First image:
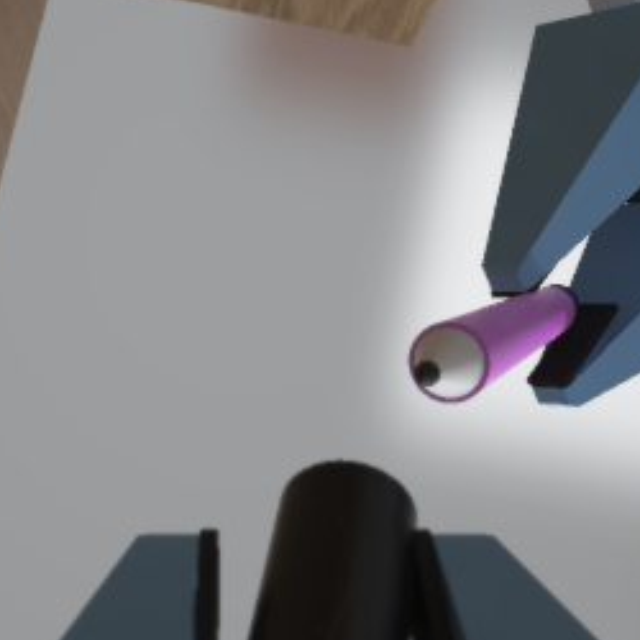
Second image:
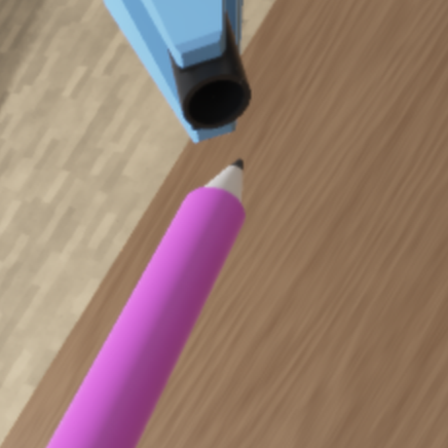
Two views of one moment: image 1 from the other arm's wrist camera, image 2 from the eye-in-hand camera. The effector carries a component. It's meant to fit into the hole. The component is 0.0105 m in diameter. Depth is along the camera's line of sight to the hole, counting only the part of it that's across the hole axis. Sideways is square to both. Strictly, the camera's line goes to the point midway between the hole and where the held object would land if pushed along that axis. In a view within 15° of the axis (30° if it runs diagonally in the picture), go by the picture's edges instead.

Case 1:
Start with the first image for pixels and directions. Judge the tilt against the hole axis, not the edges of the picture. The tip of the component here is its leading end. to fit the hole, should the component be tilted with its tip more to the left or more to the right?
right
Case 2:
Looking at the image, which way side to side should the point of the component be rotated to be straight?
Right
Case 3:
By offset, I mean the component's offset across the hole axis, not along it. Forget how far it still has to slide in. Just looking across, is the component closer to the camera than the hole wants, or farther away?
closer
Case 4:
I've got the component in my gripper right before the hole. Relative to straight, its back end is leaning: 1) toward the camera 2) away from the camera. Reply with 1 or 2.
2
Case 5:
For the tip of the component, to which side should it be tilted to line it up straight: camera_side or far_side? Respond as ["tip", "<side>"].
["tip", "far_side"]
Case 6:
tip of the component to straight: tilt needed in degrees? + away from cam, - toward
+25°
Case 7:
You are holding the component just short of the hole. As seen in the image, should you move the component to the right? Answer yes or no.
No
